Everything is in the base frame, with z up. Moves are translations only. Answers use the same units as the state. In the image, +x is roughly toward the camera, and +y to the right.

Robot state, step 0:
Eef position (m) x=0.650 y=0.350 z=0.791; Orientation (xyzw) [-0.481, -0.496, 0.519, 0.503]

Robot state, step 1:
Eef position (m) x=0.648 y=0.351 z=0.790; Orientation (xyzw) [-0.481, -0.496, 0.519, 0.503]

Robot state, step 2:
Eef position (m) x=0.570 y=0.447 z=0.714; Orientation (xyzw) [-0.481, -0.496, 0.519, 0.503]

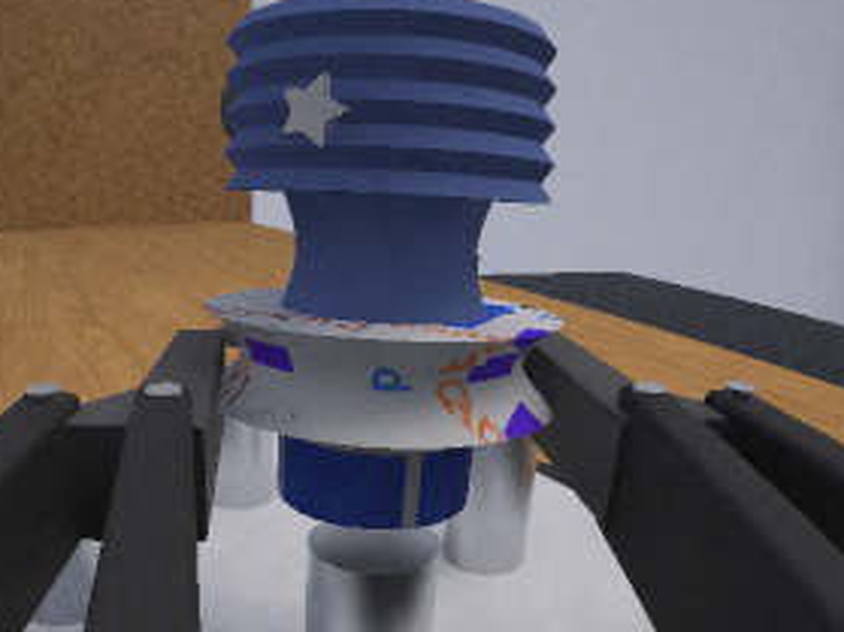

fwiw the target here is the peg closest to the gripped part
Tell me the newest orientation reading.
[-0.481, -0.496, 0.519, 0.503]

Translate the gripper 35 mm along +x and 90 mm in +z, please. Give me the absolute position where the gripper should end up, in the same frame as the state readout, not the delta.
x=0.605 y=0.447 z=0.804

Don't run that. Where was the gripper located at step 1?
x=0.648 y=0.351 z=0.790

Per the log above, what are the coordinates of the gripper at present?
x=0.570 y=0.447 z=0.714

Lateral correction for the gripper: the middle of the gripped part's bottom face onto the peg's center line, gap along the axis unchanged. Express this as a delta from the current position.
x=0.002 y=0.001 z=0.000
